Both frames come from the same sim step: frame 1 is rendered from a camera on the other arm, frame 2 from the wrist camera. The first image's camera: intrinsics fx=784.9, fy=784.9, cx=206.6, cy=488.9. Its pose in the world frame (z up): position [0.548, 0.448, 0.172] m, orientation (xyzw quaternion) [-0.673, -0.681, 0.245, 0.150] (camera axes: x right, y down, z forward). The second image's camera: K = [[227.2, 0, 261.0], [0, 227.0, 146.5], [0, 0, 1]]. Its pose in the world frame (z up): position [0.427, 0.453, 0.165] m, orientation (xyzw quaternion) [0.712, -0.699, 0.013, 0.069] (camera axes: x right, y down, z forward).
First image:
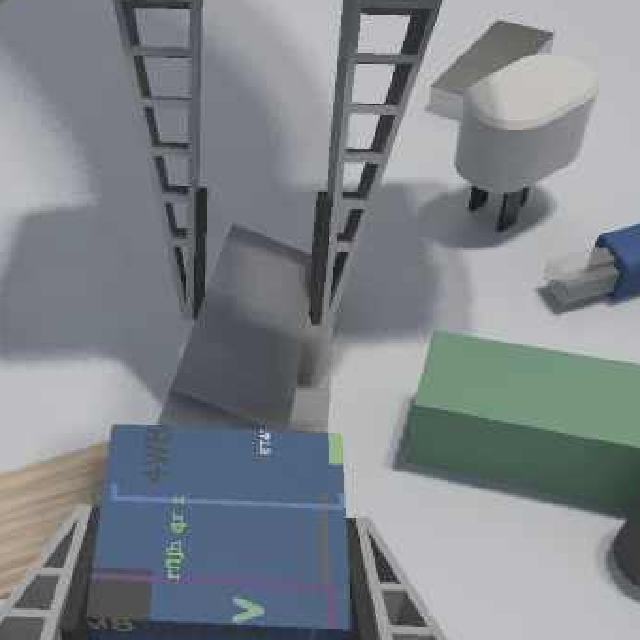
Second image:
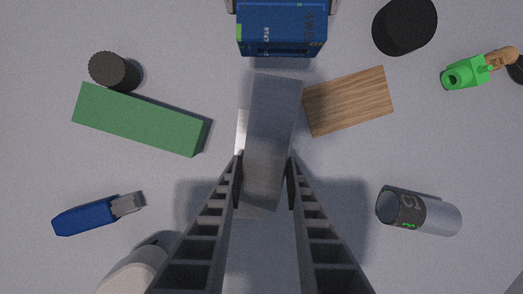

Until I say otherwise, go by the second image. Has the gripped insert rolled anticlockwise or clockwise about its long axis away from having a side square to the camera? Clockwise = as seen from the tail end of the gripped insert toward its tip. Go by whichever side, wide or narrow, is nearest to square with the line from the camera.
Anticlockwise
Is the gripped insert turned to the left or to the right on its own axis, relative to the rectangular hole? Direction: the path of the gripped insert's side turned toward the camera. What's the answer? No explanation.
Left
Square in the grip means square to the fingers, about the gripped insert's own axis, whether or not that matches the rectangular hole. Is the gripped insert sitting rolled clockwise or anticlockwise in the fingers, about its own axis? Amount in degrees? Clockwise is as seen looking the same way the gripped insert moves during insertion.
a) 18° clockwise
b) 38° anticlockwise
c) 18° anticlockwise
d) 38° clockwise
c
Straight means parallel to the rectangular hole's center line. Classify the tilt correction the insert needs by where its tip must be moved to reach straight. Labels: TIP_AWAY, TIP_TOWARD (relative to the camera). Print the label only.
TIP_AWAY
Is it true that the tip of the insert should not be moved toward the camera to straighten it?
Yes
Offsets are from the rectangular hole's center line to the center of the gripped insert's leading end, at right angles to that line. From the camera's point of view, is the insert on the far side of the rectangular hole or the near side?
The far side
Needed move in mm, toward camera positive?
2.5 mm
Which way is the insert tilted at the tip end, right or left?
Right
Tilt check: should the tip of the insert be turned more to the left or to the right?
left
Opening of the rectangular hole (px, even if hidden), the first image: [219, 469]
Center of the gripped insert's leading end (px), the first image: [221, 428]
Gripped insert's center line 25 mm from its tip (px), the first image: [240, 359]
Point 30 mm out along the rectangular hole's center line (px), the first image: [224, 349]
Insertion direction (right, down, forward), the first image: [-0.05, 0.85, -0.52]
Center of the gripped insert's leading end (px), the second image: [280, 76]
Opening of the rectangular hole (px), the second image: [281, 52]
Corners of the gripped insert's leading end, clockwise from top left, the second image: [254, 72], [260, 73], [305, 80], [302, 80]
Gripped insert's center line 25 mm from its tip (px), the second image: [272, 124]
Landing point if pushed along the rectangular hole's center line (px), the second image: [280, 54]
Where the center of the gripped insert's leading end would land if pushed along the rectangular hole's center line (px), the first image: [219, 476]
